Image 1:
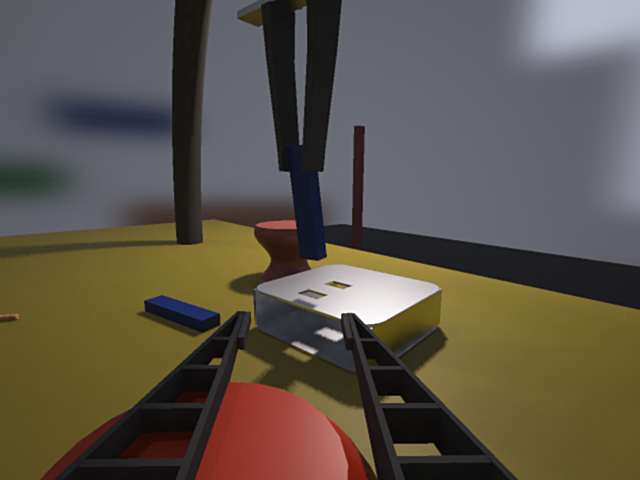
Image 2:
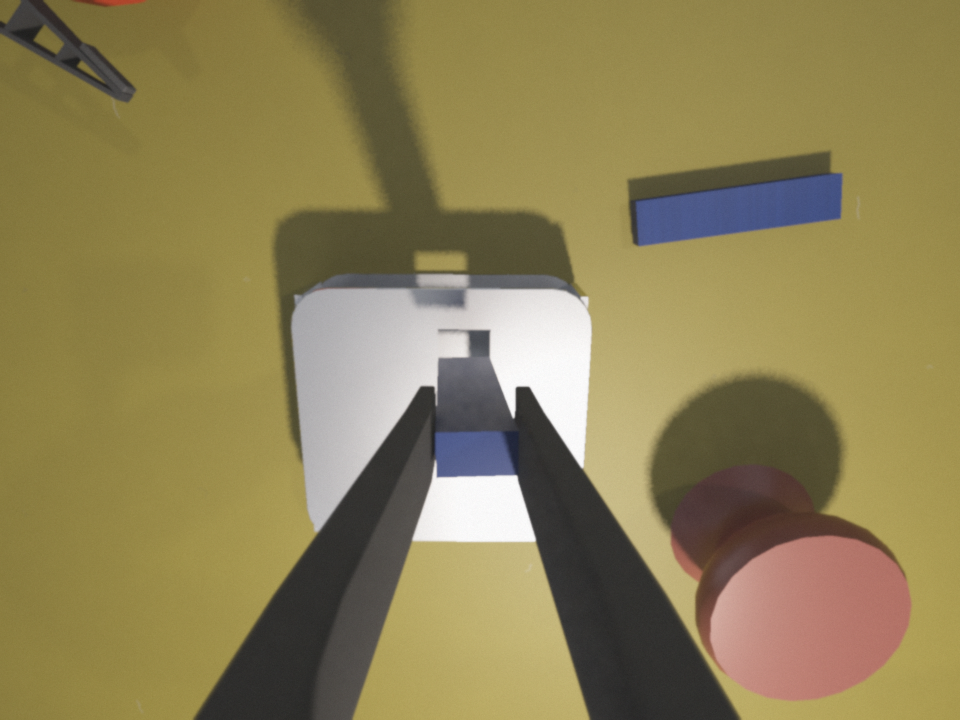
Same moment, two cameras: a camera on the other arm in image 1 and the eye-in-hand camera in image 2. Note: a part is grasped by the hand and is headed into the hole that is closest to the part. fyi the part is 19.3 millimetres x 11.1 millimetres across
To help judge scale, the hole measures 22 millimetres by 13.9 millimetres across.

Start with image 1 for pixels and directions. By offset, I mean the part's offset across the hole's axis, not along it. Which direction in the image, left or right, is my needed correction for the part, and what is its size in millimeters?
Left, 0.8 mm
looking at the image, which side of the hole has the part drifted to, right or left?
right
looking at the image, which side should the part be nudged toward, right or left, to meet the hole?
left
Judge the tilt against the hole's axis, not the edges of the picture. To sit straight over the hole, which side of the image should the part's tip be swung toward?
Left
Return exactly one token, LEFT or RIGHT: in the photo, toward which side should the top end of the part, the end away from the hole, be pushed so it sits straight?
RIGHT
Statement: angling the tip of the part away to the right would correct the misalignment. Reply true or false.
false
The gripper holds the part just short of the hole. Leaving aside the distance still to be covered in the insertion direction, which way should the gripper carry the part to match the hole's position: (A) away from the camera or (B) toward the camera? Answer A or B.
B
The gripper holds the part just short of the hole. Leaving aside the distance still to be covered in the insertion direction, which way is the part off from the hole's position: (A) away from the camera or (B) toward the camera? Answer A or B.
A
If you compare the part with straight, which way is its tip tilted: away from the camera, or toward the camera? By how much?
Away from the camera, 2 degrees
